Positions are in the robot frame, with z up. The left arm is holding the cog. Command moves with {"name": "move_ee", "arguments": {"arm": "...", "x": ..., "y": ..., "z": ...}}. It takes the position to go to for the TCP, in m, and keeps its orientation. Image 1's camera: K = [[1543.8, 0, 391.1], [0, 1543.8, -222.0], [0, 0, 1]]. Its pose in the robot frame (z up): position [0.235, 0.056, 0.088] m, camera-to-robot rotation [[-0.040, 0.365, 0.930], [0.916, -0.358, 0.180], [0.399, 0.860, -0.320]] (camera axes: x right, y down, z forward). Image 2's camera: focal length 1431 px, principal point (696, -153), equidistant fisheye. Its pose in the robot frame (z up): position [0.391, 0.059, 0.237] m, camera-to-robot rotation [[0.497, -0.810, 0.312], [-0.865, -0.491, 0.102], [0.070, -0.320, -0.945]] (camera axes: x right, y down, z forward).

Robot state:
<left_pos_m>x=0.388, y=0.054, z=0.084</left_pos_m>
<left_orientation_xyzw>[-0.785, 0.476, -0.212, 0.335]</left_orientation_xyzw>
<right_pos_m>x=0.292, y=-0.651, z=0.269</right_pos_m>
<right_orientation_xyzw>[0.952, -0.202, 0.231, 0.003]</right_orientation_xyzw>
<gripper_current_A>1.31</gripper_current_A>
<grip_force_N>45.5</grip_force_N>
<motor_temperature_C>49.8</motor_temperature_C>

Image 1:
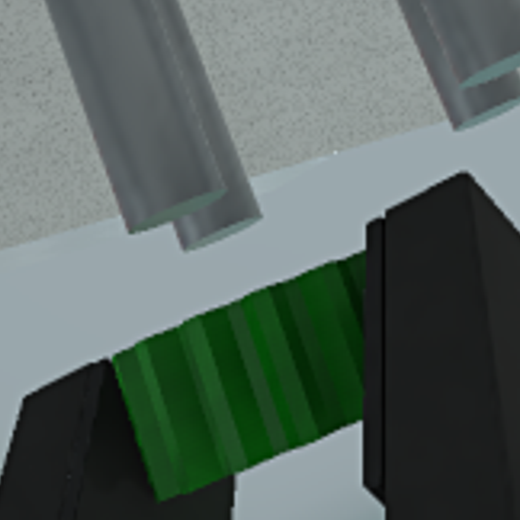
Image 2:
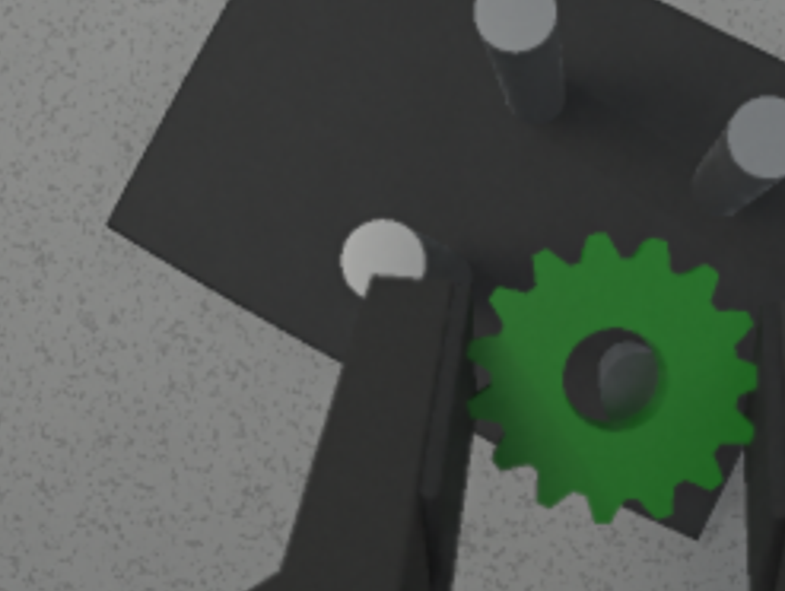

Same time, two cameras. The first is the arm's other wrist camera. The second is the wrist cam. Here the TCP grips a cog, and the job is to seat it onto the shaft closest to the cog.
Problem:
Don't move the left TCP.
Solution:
{"name": "move_ee", "arguments": {"arm": "left", "x": 0.388, "y": 0.054, "z": 0.084}}
